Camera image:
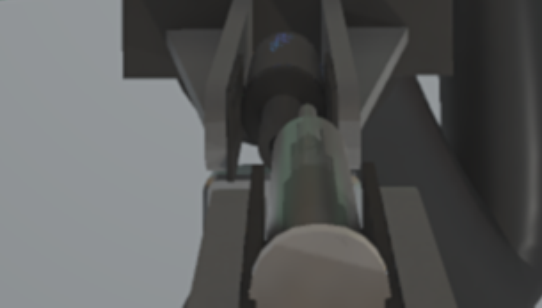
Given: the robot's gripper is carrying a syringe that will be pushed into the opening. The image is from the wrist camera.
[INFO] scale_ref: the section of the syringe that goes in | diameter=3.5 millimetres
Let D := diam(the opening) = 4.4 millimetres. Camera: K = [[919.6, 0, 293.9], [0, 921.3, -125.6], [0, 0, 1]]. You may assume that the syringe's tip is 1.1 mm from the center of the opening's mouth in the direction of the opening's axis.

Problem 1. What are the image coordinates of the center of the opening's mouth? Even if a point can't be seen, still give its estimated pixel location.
[282, 147]
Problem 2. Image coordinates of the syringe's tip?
[307, 113]
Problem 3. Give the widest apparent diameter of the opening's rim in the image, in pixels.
27
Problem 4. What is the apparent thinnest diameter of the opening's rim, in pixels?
26
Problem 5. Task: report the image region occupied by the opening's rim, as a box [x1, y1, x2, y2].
[268, 134, 295, 160]
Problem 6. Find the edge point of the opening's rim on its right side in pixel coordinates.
[295, 147]
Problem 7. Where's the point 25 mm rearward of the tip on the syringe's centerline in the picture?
[310, 159]
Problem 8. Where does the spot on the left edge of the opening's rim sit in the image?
[268, 147]
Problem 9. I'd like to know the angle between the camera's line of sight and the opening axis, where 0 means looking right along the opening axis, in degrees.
16
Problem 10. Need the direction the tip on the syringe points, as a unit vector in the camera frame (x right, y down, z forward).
[0.00, 0.00, 1.00]
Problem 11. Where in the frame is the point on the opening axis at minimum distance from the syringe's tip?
[281, 149]
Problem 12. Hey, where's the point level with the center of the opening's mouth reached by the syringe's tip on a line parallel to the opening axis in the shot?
[307, 111]
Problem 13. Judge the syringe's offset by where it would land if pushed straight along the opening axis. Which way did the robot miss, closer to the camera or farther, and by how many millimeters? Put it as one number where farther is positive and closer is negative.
-6.0 mm
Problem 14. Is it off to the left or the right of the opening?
right
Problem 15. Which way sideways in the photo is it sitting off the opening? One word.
right
